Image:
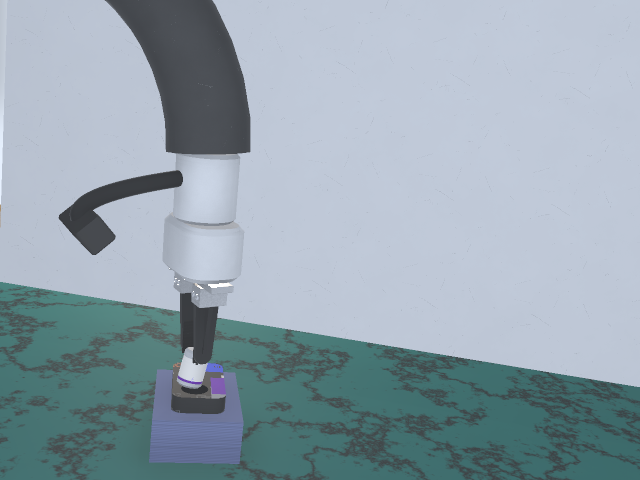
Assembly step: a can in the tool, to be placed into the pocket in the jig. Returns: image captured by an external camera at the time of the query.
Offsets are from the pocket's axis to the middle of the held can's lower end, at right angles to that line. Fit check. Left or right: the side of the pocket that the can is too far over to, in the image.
Left

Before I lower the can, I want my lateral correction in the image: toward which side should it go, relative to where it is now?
The right.

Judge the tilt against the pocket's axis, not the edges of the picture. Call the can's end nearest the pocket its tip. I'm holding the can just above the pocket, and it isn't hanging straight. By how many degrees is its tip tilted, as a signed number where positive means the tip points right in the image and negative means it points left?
-11°

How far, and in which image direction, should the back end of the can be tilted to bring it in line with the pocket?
11° to the left

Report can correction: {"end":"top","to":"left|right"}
{"end":"top","to":"left"}

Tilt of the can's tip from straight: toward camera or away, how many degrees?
Toward, 6°
